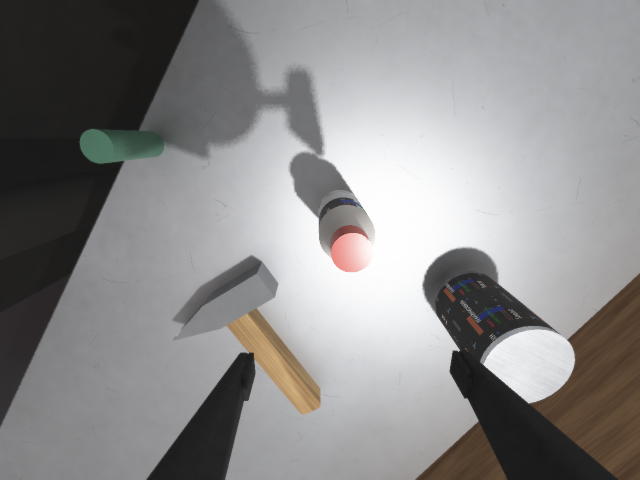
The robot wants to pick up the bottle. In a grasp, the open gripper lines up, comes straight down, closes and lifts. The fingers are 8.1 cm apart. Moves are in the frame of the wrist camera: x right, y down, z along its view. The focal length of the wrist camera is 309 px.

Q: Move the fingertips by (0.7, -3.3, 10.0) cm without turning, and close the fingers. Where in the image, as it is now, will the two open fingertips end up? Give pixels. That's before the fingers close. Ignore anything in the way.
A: (292, 263) and (402, 262)

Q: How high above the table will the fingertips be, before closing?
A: 10.3 cm

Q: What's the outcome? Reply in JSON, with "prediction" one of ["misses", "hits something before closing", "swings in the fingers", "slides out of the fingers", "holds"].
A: {"prediction": "slides out of the fingers"}

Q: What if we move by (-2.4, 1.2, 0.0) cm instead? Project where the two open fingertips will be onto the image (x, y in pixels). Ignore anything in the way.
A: (196, 392) and (391, 390)

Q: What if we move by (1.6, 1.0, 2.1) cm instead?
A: (298, 366) and (466, 364)

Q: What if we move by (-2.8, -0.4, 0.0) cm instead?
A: (186, 353) and (382, 351)

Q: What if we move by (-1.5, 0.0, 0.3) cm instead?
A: (220, 359) and (410, 357)
